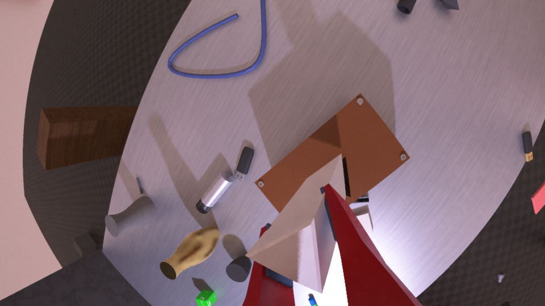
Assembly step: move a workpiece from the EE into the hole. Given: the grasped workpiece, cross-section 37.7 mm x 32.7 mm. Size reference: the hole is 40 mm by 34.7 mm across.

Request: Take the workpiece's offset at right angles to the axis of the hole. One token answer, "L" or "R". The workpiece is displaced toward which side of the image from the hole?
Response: L
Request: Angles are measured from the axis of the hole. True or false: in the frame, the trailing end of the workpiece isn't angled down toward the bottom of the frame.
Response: False
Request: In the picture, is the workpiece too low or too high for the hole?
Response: It's too high in the picture.
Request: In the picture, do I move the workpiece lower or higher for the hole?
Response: Move it lower in the picture.
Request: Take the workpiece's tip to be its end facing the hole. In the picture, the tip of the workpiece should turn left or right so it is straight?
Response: left
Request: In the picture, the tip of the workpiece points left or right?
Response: right
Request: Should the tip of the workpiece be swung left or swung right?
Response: It should be swung left.
